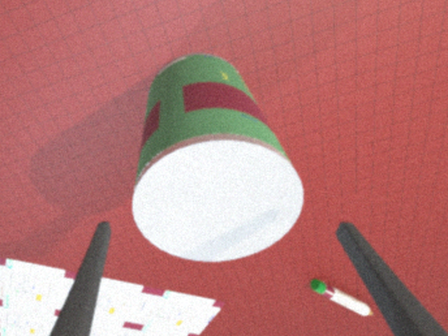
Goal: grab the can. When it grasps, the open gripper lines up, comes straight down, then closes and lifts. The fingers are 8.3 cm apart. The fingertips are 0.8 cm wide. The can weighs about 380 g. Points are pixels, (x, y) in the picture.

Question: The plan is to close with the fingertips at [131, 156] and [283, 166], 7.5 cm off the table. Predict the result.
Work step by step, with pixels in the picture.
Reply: Way in: clear.
The fingers overlap it by 3.5 cm from their tips.
Width at the pads: 7.3 cm
Once gripped, the pads press on it head-on.
Weight: about 380 g
Center of mass: [203, 140], 0.4 cm horizontally from the middle of where it's gripped
The pads can hold that.
Answer: It's held firmly, and lifts cleanly.
